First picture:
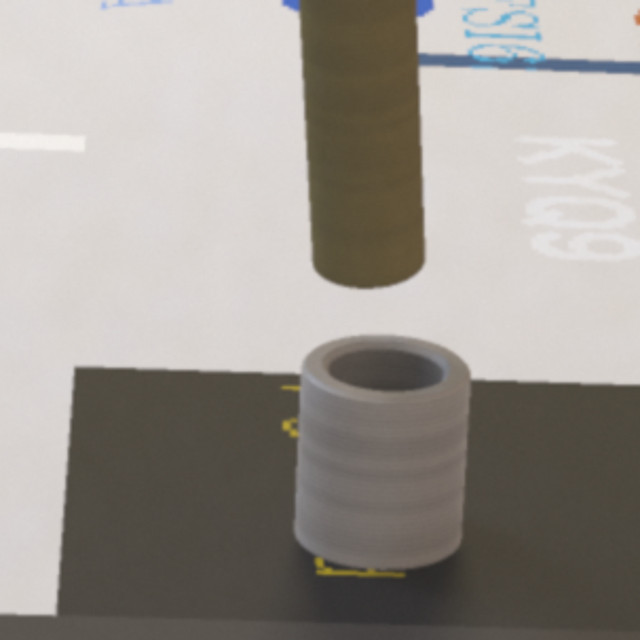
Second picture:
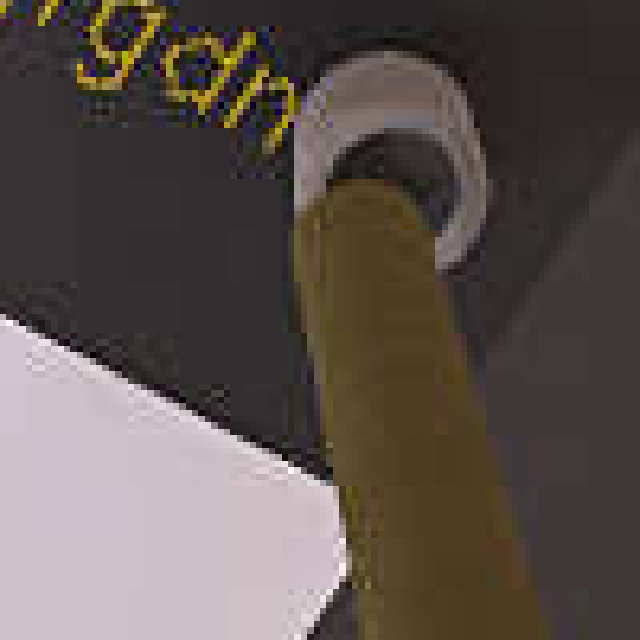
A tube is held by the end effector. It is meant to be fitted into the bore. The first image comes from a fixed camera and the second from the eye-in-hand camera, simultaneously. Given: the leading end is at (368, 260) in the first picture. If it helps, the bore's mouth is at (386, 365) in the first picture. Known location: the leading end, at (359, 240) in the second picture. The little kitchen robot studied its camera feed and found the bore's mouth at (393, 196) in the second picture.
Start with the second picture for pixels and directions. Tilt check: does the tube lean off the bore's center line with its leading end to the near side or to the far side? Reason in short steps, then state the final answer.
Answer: If it were straight, the tube would be seen about 19° from end-on
It's seen about 28° from end-on
Its tail end leans 28 - 19 = 9° to the far side, so its leading end points to the near side
Final answer: Near side
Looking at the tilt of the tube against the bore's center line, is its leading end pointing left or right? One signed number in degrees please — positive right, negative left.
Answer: -3
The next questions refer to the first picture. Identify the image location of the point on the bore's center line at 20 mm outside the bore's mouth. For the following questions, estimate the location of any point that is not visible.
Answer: (396, 165)
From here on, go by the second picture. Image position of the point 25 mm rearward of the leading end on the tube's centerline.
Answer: (399, 403)
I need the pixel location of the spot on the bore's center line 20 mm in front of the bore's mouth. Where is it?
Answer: (405, 276)
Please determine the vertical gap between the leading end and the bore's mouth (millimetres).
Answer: 9.7 mm
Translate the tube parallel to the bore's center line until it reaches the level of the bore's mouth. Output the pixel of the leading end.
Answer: (356, 203)
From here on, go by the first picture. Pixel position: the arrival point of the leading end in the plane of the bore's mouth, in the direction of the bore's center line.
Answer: (364, 355)
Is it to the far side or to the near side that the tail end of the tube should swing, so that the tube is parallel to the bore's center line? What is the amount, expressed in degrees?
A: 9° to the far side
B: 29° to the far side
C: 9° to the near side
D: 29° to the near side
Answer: A
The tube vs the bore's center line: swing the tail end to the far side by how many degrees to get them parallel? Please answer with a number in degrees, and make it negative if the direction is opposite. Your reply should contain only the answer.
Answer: 9
